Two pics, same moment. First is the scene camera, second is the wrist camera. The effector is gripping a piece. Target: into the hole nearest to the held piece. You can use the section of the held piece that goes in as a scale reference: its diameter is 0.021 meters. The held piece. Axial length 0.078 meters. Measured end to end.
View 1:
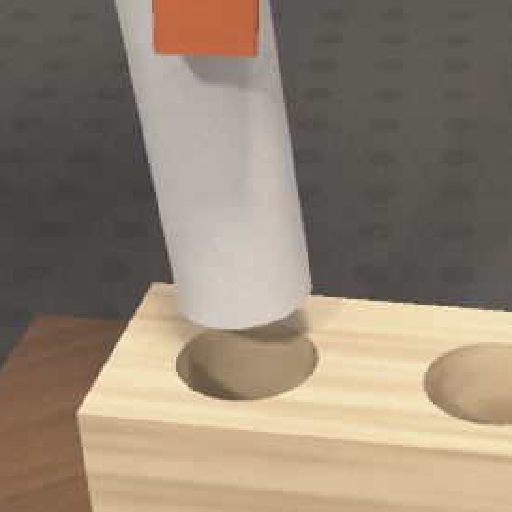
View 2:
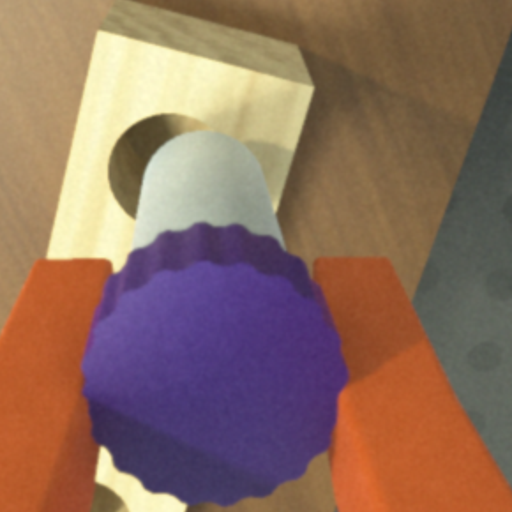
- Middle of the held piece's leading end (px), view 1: [246, 298]
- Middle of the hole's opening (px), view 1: [247, 359]
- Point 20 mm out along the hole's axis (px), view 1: [238, 248]
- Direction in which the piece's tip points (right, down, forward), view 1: [0.11, 0.82, 0.57]
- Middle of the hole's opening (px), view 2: [170, 173]
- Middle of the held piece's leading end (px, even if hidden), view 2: [204, 189]
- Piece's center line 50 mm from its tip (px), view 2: [209, 290]
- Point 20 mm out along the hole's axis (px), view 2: [165, 213]
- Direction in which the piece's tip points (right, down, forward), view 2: [-0.04, -0.27, 0.96]
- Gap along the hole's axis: 0.8 cm
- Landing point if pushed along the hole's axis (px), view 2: [204, 175]
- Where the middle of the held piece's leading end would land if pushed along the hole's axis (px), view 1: [249, 338]

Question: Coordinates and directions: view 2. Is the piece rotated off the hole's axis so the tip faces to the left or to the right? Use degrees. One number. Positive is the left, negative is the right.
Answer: +0.8

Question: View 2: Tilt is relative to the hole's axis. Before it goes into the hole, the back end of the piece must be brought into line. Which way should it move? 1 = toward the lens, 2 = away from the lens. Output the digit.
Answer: 2

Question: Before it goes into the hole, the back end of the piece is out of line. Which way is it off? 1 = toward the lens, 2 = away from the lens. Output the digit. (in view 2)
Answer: 1
